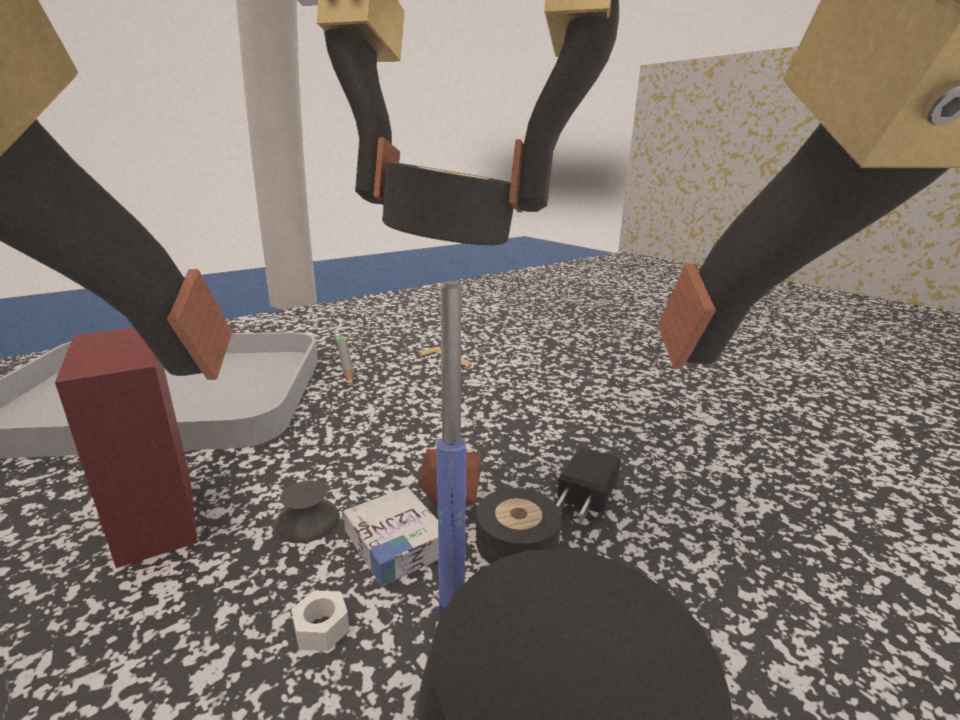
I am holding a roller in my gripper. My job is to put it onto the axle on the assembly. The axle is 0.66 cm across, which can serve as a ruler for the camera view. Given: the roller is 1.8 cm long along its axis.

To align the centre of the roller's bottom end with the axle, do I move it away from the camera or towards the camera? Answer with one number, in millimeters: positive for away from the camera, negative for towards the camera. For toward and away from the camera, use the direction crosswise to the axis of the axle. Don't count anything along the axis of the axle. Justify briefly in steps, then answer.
Leading end at [445, 232], axle at [450, 282]
Gap along the axis ≈ 13.8 mm
Pushed straight on, it lands at [446, 274]
Its miss has a component of 8.1 px away from the camera
Scale that way ≈ 0.73 px/mm
Offset = 8.1 / 0.73 = 11.1 mm
Final answer: -11.1
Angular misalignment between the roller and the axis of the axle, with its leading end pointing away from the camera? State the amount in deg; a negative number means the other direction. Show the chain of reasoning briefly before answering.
If it were straight, the roller would be seen about 82° from end-on
It's seen about 83° from end-on
Its back end leans 83 - 82 = 1° away from the camera, so its leading end points towards the camera
Final answer: -1
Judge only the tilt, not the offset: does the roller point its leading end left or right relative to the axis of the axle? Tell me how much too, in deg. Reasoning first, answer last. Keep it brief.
Leading end at [445, 232]
10 mm back along its center line: [450, 199]
If it were straight, that would be at [445, 199]
The difference has a component of 4.5 px right
At about 3.19 px/mm, that's 4.5 / 3.19 = 1.4 mm
Its back end leans asin(1.4 / 10) = 8° that way, so its leading end points left
Final answer: 8° left
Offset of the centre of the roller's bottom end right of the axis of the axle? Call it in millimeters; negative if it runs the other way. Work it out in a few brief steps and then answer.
Leading end at [445, 232], axle at [450, 282]
Gap along the axis ≈ 13.8 mm
Pushed straight on, it lands at [446, 274]
Its miss has a component of 4.7 px left
Scale that way ≈ 3.12 px/mm
Offset = 4.7 / 3.12 = 1.5 mm
Final answer: -1.5
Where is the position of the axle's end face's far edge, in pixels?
[450, 281]
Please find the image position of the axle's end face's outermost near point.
[450, 284]
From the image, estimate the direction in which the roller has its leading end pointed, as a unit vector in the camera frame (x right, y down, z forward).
[-0.16, 0.92, 0.35]
